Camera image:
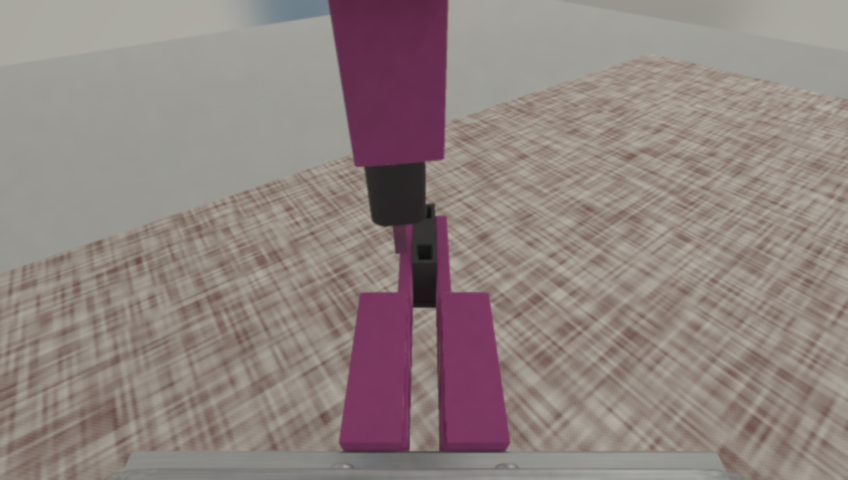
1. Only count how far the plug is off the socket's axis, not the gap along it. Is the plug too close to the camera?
No.
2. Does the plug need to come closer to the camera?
Yes.
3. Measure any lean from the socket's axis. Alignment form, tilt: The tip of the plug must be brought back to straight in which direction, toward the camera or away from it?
The tip must be brought back 2° toward the camera.
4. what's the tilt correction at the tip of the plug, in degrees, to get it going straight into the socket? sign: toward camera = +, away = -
+2°
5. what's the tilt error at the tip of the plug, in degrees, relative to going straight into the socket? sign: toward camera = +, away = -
-2°
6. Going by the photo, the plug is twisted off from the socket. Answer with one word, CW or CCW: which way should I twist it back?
CW
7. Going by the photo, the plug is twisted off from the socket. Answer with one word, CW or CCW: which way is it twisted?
CCW
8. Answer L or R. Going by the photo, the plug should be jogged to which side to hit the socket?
R
